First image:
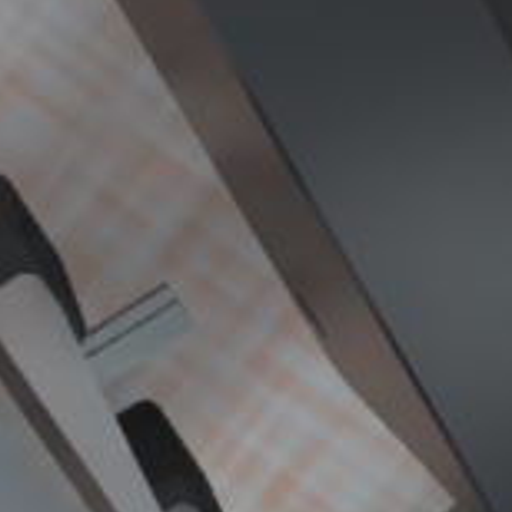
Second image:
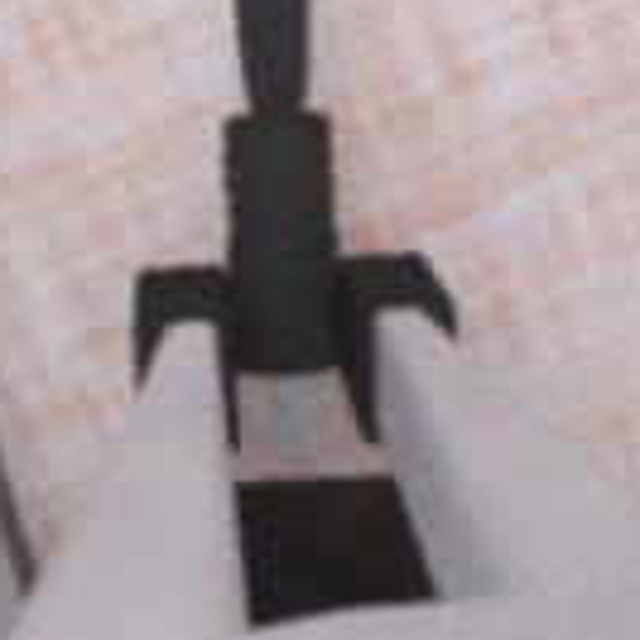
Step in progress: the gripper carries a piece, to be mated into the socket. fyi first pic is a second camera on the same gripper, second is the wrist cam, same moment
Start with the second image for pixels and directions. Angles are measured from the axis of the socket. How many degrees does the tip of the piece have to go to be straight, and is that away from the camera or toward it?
3°, away from the camera

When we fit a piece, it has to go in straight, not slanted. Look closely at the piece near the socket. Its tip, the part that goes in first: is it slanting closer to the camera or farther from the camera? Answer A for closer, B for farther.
A

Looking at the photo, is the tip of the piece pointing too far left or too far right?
It's pointing too far right.

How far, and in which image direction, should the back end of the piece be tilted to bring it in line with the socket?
2° to the right

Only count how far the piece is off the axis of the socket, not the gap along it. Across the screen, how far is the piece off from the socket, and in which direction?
7.5 mm to the right

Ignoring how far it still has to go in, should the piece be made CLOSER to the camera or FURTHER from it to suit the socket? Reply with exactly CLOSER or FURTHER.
FURTHER
